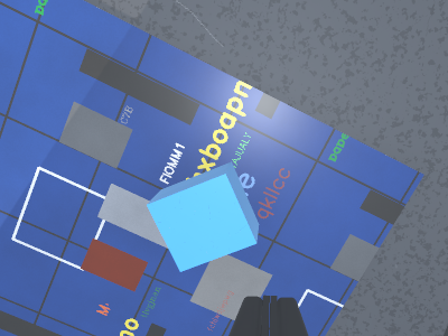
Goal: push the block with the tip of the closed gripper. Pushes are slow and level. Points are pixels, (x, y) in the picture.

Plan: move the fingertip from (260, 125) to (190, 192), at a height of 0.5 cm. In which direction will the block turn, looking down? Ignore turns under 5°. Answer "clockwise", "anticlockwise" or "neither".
anticlockwise
